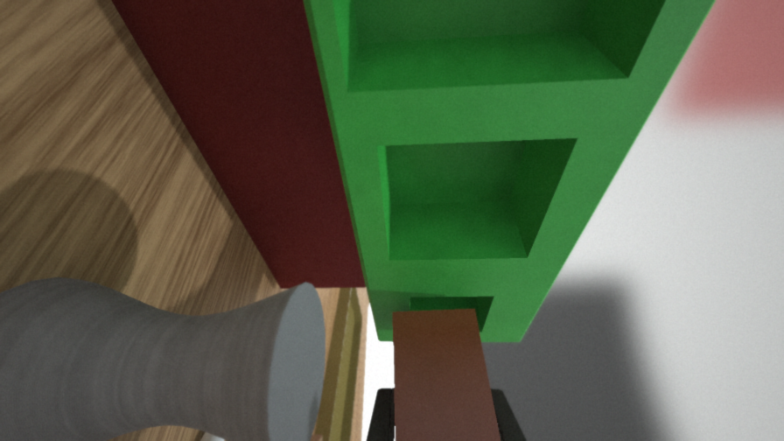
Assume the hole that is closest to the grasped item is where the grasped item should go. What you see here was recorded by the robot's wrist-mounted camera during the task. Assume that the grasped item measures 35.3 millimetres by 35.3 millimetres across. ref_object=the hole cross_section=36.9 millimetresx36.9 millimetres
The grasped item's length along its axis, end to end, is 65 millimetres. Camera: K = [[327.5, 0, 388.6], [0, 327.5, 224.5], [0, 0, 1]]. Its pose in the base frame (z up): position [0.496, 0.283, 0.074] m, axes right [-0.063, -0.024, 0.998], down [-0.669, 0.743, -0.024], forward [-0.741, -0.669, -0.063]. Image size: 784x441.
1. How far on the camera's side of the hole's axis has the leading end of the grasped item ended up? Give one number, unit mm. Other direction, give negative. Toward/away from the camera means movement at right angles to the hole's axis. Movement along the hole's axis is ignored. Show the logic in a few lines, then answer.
Tip at [431, 326], hole at [448, 316]
Gap along the axis ≈ 5.8 mm
Pushed straight in, it lands at [430, 315]
Its miss has a component of 1.4 px nearer to the camera
Scale that way ≈ 0.96 px/mm
Offset = 1.4 / 0.96 = 1.5 mm
Answer: 1.5

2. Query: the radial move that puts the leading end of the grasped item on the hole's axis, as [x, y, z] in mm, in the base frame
[-0.7, 0.0, 8.6]

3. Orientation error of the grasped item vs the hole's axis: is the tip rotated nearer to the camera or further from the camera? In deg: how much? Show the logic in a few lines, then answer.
If it were straight, the grasped item would be seen about 65° from end-on
It's seen about 68° from end-on
Its rear end leans 68 - 65 = 3° further from the camera, so its tip points nearer to the camera
Answer: Nearer, 3 degrees

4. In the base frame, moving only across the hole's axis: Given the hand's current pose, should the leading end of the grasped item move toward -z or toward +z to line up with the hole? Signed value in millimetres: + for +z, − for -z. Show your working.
Move to the right ≈ 8.5 mm, along [0.09, 0.00, 1.00]
Move further from the camera ≈ 1.4 mm, along [-1.00, 0.00, 0.09]
z: 8.5 × 1.0 + 1.4 × 0.09 = 8.6 mm
Answer: 8.6

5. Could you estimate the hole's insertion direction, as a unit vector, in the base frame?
[0.00, -1.00, 0.00]

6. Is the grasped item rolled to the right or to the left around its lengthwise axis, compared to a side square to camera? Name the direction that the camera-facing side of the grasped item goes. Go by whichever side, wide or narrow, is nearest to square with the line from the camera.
Right
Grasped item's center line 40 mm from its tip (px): [441, 425]
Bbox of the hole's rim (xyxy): [409, 296, 494, 332]
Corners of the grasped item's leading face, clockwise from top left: [392, 311], [474, 308], [464, 339], [395, 341]
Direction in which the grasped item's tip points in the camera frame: [-0.01, -0.77, 0.64]
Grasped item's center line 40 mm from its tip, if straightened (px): [437, 424]
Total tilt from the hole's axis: 3 degrees
